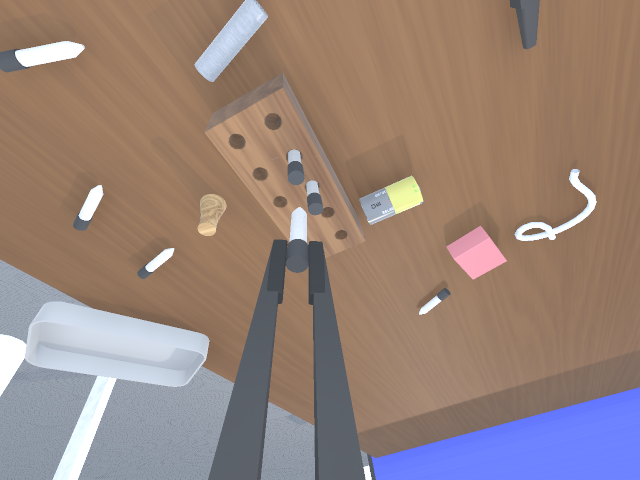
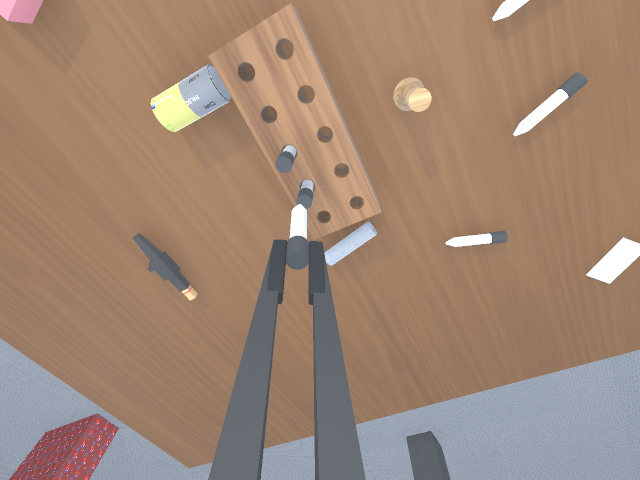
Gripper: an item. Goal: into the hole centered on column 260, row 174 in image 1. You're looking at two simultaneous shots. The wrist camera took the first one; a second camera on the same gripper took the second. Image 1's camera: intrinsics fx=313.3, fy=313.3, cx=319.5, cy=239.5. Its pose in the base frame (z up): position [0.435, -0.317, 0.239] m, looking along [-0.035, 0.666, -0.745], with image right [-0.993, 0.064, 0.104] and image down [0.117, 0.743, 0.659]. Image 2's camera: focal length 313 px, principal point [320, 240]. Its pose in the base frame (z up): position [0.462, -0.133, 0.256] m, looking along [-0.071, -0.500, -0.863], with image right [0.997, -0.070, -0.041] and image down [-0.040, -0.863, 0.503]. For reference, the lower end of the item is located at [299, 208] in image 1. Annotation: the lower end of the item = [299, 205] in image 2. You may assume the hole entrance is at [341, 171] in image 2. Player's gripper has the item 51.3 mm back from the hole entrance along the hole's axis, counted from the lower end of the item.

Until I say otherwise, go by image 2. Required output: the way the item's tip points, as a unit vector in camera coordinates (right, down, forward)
[-0.03, -0.59, 0.81]

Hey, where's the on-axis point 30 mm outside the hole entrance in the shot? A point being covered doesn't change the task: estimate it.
[342, 185]

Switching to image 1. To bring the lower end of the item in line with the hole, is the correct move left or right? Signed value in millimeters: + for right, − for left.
-25.2

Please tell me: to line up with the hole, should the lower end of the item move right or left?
left

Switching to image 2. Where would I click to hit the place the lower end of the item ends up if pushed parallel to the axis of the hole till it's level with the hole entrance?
[306, 177]

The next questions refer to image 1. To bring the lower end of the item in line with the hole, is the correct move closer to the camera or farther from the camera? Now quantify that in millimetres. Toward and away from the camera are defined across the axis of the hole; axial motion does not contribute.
6.8 mm farther

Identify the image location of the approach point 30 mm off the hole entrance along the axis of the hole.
[258, 197]

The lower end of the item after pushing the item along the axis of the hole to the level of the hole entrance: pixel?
[295, 166]

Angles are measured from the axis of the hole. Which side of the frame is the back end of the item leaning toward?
Left

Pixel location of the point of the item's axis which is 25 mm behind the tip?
[298, 232]

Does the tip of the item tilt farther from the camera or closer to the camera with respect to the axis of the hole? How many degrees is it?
5° farther

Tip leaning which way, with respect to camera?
Away from the camera.

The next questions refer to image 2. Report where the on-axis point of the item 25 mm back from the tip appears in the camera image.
[298, 229]

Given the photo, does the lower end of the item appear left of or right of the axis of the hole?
left

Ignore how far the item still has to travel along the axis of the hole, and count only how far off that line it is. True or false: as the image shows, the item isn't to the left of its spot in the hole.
False
